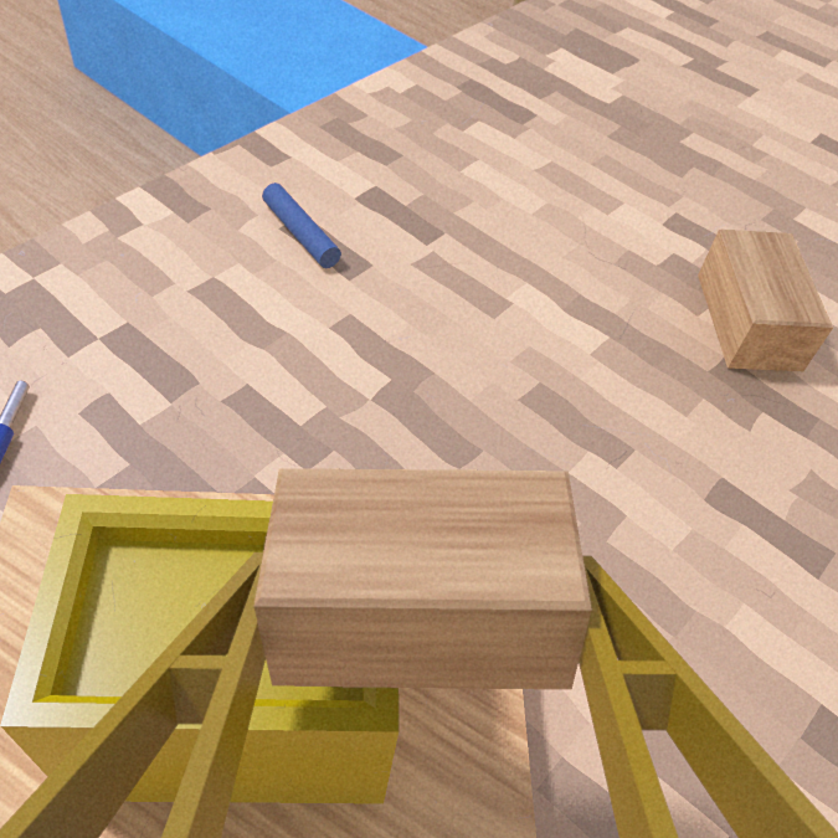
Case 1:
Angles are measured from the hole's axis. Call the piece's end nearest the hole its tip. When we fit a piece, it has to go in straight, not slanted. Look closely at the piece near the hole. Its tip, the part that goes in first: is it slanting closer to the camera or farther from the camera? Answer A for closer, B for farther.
A
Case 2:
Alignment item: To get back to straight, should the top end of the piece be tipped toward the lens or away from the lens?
The top end should be tipped 9.5° toward the lens.
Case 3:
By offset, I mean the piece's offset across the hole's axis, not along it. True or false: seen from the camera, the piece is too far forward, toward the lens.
True
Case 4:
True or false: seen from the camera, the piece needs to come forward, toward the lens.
False
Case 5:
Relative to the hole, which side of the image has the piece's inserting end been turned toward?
Right
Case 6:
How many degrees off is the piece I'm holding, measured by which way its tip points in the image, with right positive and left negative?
4.0°
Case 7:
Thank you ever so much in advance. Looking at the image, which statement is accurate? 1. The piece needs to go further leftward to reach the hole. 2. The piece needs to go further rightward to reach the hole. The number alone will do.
1
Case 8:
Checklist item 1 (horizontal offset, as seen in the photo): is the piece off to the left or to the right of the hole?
Right
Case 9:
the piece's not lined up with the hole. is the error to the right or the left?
to the right
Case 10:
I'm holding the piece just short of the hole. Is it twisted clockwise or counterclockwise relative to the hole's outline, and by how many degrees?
Clockwise, 2.0 degrees.
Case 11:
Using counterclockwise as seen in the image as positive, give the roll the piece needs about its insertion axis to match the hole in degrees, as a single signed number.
2.0
